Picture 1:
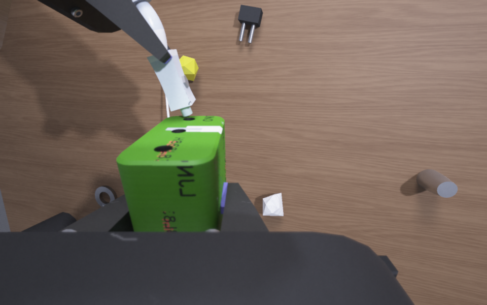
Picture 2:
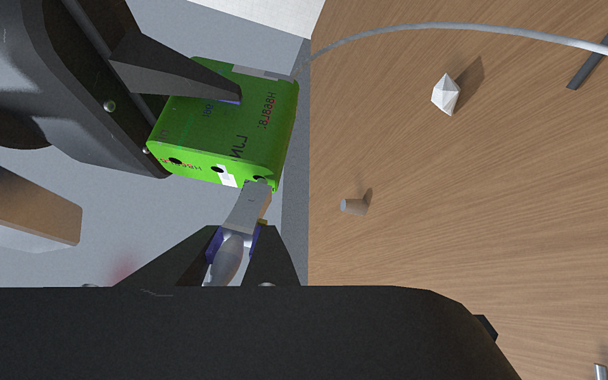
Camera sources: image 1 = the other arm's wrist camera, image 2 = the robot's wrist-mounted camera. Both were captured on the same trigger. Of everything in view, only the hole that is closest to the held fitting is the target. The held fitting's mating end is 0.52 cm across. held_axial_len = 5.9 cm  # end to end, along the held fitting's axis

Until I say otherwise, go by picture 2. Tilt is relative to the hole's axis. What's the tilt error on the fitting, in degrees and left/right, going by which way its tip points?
7° right

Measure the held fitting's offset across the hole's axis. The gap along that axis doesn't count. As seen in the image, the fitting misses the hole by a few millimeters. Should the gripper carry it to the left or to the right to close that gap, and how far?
To the left, 1.8 mm

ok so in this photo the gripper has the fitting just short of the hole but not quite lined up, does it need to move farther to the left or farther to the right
farther to the left

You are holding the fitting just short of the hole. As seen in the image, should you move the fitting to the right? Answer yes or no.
No

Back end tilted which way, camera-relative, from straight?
Toward the camera.

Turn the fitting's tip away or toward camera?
toward

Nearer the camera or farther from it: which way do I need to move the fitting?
Farther from it.

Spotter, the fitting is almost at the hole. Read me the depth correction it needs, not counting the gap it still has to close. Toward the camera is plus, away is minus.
-1.3 mm
